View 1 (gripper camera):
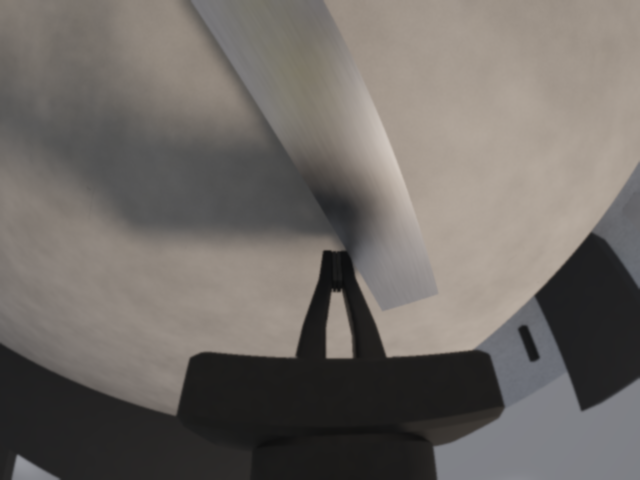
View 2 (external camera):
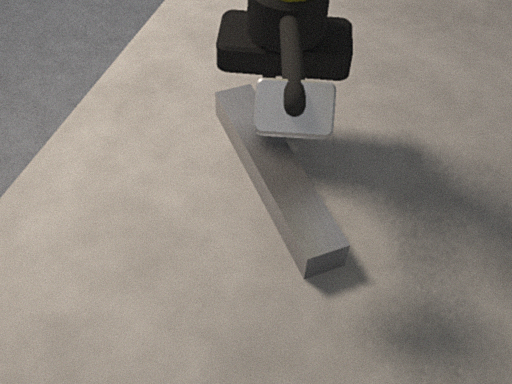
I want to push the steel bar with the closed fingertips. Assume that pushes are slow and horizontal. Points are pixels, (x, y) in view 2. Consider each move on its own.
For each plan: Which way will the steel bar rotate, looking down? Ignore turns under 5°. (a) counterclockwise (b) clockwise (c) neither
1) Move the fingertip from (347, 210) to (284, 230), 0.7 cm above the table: b
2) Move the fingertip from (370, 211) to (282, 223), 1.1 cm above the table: b
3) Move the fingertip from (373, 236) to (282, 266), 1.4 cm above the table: b
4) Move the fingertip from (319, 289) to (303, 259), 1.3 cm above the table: c
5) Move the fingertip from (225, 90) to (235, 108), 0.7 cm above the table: c
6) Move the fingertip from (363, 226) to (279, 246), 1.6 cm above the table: b
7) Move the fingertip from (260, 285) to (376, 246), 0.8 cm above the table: a
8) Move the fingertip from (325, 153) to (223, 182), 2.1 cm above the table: b
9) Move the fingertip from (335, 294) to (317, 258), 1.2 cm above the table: c
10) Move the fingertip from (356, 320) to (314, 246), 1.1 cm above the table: c
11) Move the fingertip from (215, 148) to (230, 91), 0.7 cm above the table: b
